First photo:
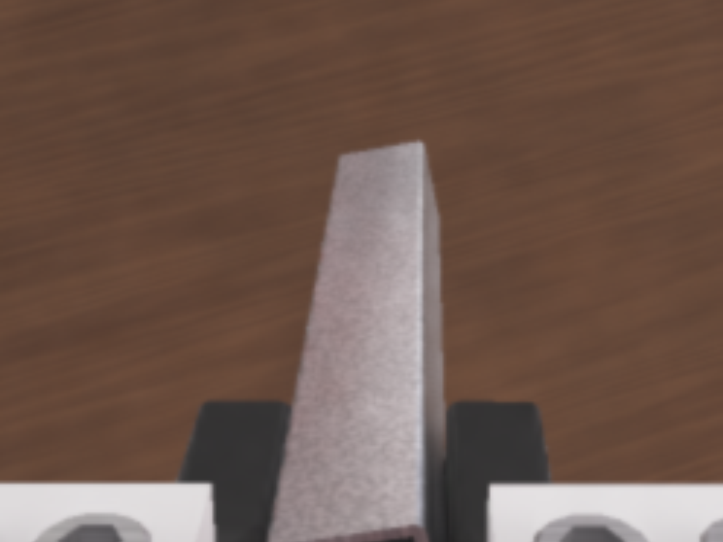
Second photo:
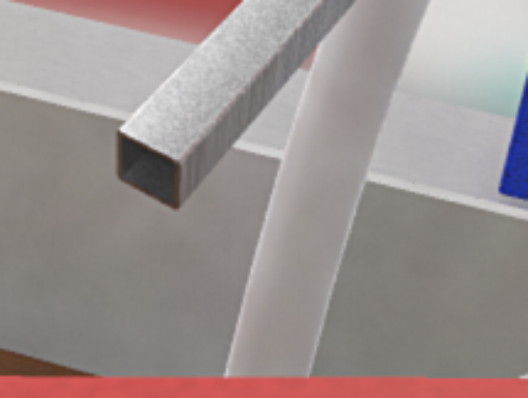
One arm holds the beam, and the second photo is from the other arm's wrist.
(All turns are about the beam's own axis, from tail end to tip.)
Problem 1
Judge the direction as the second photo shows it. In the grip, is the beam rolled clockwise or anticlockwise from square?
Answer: Clockwise
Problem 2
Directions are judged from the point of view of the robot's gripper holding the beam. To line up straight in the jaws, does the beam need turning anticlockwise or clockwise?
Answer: Clockwise
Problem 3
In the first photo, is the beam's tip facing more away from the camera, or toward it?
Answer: Away
